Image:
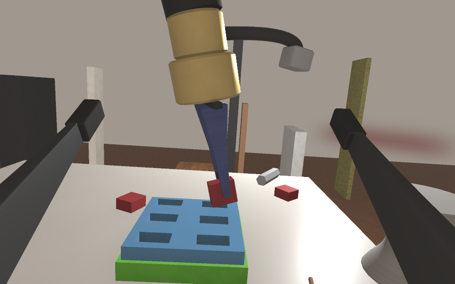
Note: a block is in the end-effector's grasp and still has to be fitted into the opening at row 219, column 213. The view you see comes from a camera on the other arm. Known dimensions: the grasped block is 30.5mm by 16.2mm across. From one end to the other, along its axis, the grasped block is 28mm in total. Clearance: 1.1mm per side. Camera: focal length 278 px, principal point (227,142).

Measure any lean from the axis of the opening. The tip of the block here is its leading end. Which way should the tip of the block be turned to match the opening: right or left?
Left

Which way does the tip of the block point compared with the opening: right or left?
Right

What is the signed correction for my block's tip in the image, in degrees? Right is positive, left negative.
-13.2°

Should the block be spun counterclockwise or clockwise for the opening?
Clockwise

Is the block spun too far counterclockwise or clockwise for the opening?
Counterclockwise

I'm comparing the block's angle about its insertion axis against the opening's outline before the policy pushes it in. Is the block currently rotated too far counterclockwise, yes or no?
Yes.

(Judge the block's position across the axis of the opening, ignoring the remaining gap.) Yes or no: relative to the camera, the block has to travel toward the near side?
Yes

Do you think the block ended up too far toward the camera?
No

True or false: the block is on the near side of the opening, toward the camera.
False

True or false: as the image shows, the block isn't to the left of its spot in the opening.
True

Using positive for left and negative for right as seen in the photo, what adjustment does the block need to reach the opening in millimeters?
+10.6 mm
